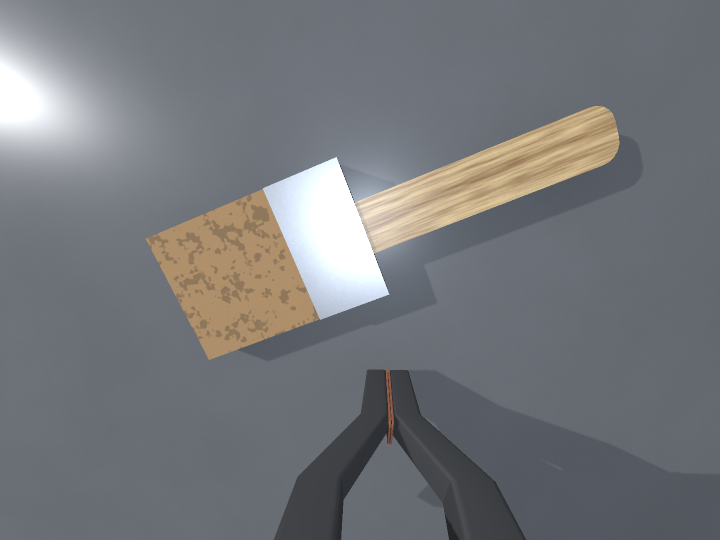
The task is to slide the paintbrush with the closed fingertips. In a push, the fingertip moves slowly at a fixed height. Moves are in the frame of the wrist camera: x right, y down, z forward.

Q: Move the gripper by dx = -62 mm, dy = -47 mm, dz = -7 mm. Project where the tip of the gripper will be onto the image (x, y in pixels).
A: [219, 259]

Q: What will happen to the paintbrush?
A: It slides, and turns clockwise by about 25° (seen from above).

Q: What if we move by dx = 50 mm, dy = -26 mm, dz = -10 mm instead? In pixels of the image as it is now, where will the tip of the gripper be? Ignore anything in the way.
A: [528, 319]

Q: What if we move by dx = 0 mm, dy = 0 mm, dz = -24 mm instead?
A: [394, 411]
